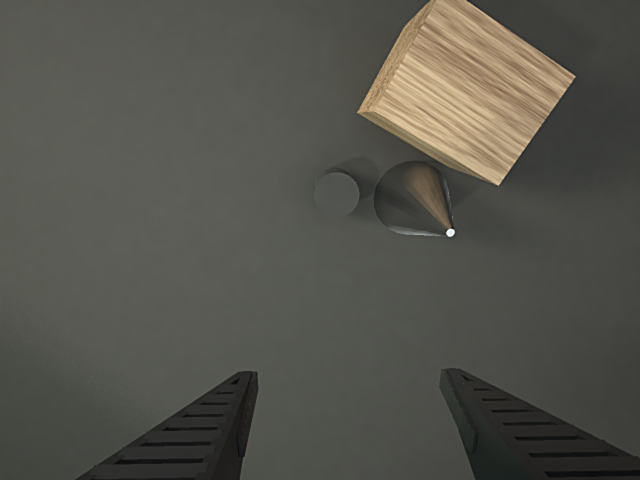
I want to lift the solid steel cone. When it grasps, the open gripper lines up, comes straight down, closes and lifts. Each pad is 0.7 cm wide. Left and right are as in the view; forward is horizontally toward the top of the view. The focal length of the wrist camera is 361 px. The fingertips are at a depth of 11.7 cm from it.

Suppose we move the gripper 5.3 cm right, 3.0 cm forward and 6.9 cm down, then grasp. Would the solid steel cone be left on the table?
No.

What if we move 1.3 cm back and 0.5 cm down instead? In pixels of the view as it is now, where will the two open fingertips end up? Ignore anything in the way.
(262, 400) and (430, 397)

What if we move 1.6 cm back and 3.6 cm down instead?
(272, 354) and (408, 352)
